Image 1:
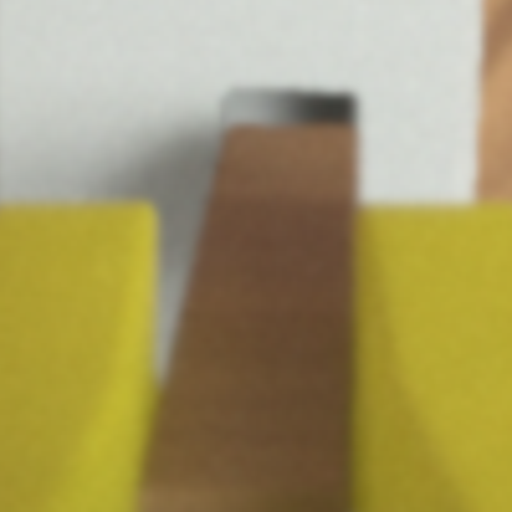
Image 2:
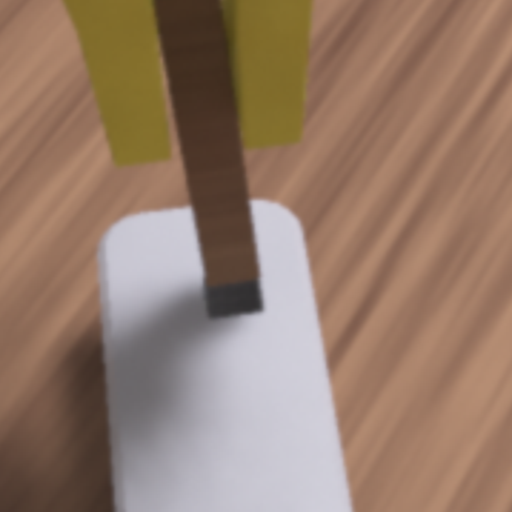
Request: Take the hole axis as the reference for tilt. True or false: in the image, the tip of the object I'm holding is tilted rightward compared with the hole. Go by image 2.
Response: True

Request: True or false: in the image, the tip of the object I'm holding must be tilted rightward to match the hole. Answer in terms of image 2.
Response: False

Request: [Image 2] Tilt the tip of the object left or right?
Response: Left
